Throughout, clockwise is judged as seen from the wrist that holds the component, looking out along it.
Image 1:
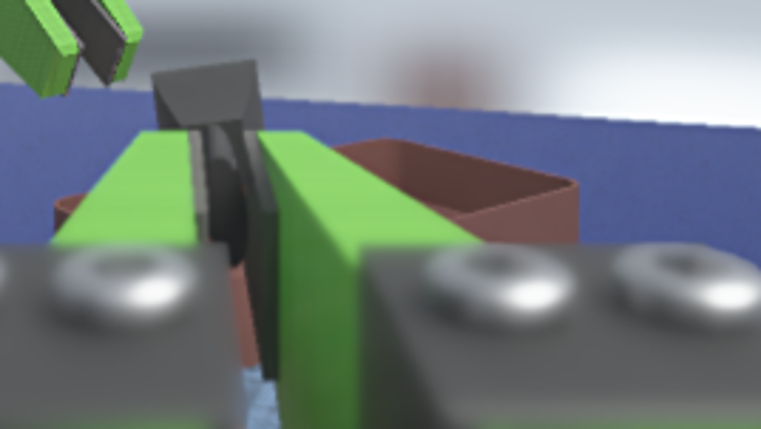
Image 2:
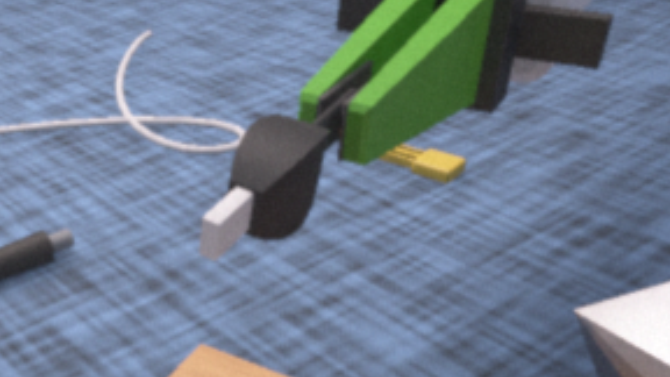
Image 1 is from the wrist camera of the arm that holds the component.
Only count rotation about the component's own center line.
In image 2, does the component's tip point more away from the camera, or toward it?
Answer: toward
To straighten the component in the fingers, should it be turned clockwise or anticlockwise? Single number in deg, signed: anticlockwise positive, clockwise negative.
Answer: -8
